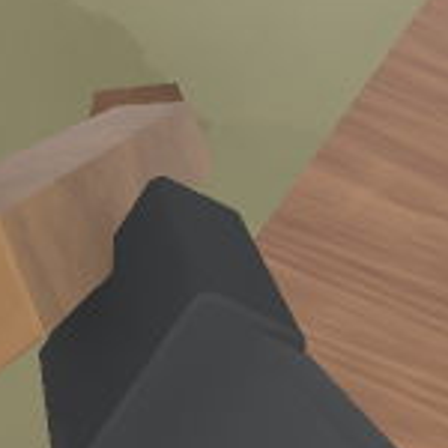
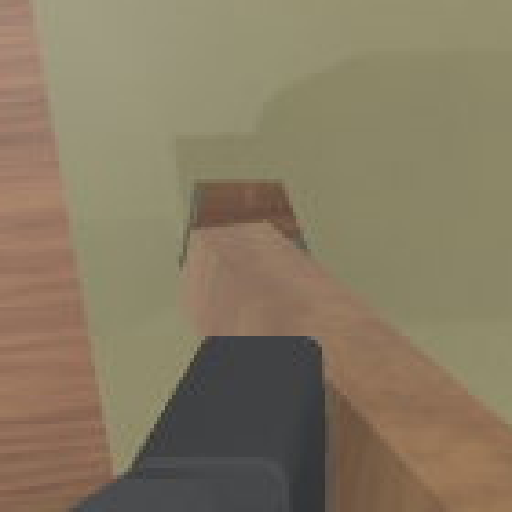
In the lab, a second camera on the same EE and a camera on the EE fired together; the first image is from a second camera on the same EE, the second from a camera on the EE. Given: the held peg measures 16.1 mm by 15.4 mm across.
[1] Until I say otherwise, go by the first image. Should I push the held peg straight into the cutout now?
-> Not yet. Swing the held peg's rear end 14 deg to the right and 14 deg away from the viewer, pivoting on its leading end. Shift the held peg 2 mm to the left and 1 mm away from the viewer. Then push it straight in.
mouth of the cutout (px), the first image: (140, 138)
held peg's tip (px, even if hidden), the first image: (156, 152)
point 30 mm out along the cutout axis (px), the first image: (155, 216)
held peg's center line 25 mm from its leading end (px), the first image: (112, 183)
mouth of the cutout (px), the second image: (243, 240)
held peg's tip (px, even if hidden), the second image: (234, 276)
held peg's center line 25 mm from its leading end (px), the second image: (292, 340)
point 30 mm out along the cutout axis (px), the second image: (225, 311)
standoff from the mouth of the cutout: 10 mm
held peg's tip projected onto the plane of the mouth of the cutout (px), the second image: (239, 255)
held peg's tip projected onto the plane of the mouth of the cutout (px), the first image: (151, 129)
